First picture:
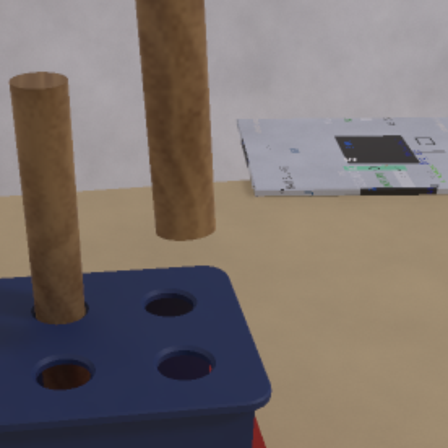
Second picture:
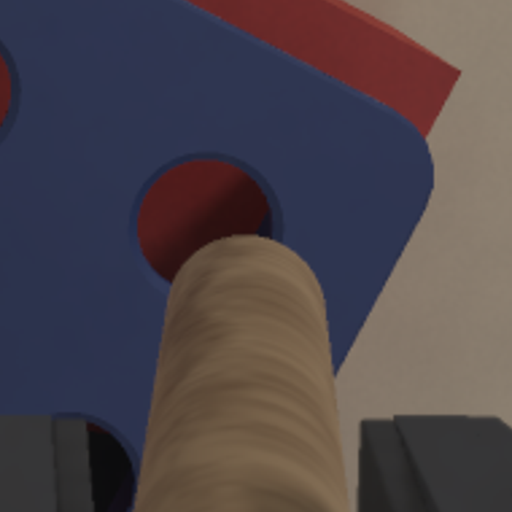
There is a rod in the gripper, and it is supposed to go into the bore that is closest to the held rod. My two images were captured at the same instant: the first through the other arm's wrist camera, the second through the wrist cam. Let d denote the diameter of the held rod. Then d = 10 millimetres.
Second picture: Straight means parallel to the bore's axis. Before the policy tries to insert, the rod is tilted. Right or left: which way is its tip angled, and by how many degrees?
Right, 7 degrees
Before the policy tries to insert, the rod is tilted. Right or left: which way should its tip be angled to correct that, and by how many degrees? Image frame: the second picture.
Left, 7 degrees
